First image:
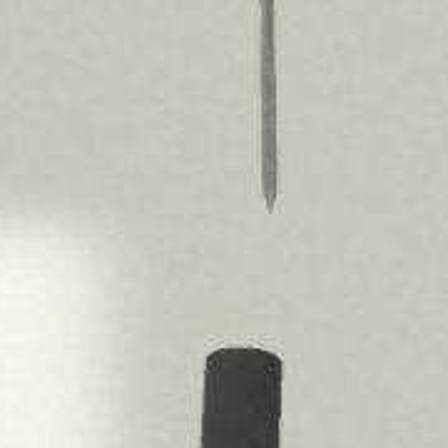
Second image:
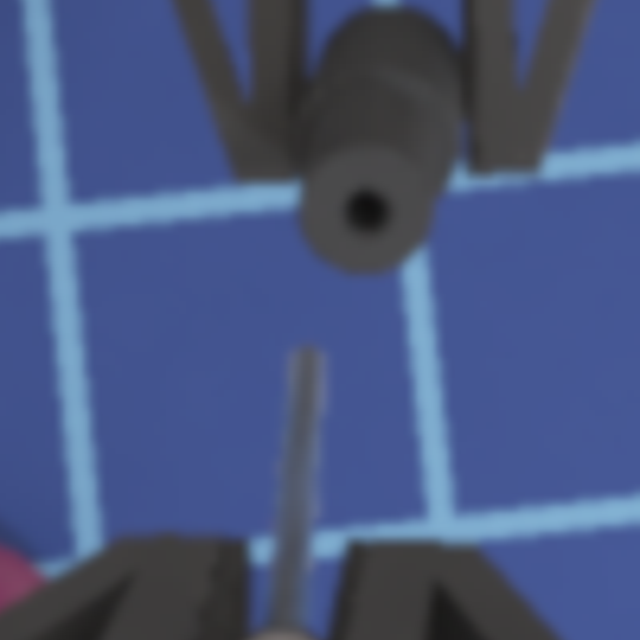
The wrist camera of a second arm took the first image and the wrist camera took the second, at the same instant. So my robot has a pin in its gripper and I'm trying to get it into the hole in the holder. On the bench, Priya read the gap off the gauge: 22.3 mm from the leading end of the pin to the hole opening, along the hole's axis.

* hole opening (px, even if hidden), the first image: [244, 359]
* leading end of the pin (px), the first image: [270, 212]
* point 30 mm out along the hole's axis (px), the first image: [253, 154]
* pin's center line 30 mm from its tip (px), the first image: [267, 25]
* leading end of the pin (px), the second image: [308, 345]
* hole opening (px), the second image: [364, 212]
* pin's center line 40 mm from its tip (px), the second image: [287, 611]
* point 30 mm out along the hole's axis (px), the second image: [337, 355]
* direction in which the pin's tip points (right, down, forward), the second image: [-0.05, -0.27, 0.96]
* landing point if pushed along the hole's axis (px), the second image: [332, 240]
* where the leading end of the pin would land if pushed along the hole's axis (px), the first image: [264, 364]

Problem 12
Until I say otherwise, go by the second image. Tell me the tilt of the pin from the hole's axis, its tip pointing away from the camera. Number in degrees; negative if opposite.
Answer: +1

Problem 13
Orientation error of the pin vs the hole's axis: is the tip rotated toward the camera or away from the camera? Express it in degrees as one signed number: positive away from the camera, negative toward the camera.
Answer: +1

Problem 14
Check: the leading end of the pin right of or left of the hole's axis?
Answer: left

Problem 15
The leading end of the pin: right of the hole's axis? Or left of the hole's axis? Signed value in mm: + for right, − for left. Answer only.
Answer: -2

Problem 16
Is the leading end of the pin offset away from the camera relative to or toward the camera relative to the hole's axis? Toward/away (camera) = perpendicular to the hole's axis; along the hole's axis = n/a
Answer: away

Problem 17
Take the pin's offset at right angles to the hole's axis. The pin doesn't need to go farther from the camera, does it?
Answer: No, it doesn't.

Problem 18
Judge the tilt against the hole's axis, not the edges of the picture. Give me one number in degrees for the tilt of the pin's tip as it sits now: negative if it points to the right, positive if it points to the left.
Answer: +3°

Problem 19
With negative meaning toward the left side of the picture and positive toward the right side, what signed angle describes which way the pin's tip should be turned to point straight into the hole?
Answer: +3°

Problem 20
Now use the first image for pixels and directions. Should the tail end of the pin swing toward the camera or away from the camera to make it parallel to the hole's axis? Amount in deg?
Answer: 0 degrees

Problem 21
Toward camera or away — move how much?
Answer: 2 mm toward the camera.

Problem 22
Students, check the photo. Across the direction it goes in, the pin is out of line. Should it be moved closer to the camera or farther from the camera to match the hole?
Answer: Closer
